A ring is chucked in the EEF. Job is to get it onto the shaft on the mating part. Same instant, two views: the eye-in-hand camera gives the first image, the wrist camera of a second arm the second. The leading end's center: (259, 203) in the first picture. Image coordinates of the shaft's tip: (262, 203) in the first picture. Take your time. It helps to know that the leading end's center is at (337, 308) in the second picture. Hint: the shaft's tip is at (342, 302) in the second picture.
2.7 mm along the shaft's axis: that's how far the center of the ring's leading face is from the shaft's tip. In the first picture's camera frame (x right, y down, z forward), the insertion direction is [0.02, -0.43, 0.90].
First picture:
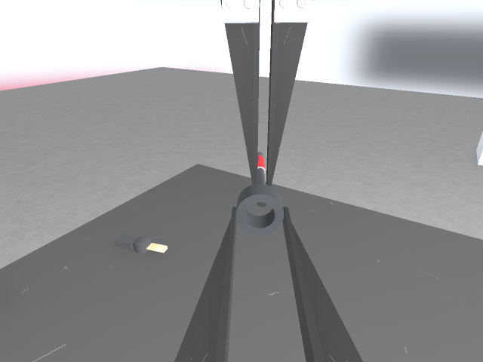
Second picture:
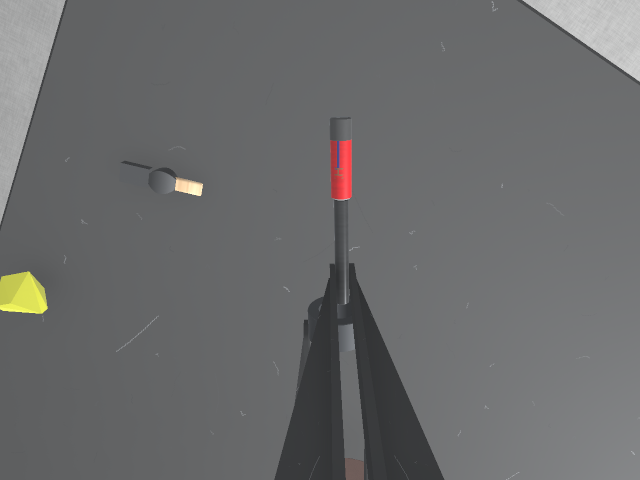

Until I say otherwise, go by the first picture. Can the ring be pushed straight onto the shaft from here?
Yes. It's lined up and straight, so guide it straight on.
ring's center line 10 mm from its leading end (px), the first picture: (259, 212)
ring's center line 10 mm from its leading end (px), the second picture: (338, 327)
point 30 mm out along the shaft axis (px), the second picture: (342, 358)
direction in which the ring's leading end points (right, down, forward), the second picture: [-0.03, -0.93, -0.36]
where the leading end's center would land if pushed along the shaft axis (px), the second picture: (337, 303)
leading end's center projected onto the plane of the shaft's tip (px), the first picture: (259, 201)
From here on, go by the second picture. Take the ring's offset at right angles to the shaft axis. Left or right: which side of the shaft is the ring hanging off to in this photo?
left
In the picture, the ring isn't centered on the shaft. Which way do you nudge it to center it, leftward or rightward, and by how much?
Rightward, 1.9 mm
